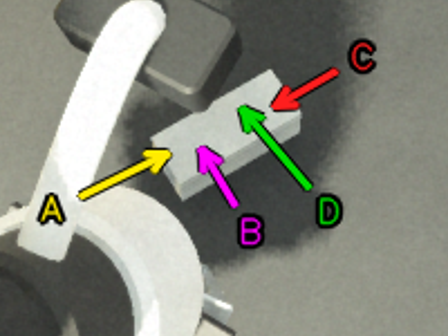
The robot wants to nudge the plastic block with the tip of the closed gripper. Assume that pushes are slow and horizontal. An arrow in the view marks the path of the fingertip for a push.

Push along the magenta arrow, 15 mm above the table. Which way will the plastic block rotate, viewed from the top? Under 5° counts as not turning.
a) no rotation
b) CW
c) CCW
b

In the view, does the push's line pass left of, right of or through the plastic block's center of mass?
Left of it

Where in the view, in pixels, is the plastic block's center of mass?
(226, 134)
